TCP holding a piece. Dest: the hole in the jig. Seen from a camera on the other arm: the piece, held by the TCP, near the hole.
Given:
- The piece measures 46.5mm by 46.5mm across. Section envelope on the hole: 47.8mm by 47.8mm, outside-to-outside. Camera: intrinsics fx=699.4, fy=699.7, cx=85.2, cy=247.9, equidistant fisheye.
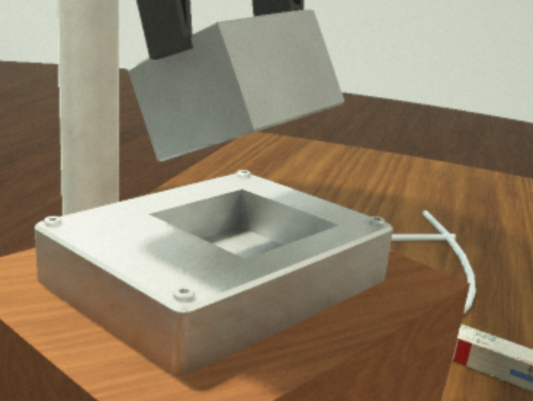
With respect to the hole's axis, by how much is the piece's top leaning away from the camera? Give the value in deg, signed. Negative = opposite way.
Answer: 13
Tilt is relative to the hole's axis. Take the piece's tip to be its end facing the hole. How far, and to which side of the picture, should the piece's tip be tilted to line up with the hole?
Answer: 21° to the left
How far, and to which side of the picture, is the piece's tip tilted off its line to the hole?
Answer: 21° to the right
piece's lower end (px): (251, 132)
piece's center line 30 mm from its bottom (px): (223, 46)
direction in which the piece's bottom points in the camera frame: [0.31, 0.95, 0.09]
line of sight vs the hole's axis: 69°
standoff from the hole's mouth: 31.2 mm
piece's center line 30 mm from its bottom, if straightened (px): (255, 42)
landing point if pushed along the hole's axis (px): (246, 220)
